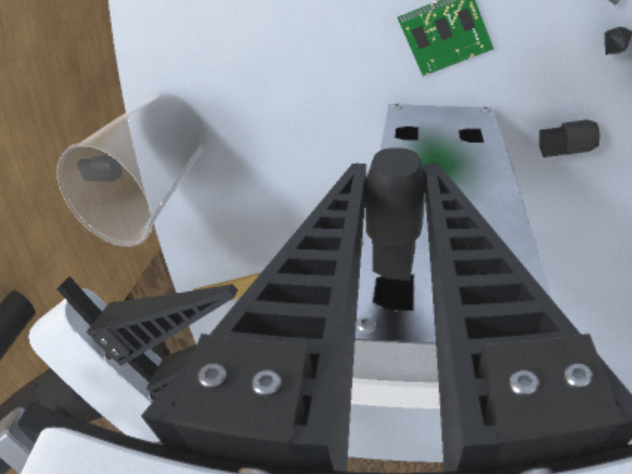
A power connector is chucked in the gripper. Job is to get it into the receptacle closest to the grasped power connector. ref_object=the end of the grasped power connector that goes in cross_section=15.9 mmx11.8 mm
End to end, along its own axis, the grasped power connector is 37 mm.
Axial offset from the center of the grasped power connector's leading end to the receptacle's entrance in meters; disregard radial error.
0.009 m
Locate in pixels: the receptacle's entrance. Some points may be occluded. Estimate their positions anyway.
(393, 291)
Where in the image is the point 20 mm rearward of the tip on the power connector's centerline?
(395, 211)
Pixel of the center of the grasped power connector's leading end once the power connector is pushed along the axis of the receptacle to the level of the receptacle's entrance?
(393, 281)
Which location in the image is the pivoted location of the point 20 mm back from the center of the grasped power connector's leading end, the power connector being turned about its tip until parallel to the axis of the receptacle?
(395, 212)
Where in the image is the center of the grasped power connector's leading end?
(394, 262)
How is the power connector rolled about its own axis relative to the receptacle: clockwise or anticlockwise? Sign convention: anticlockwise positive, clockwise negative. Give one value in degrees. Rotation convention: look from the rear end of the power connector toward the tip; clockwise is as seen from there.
-4
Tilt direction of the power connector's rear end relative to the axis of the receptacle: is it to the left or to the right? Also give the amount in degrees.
0 degrees
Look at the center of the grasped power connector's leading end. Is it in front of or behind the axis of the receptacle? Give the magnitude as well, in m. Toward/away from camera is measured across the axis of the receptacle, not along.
0.004 m behind
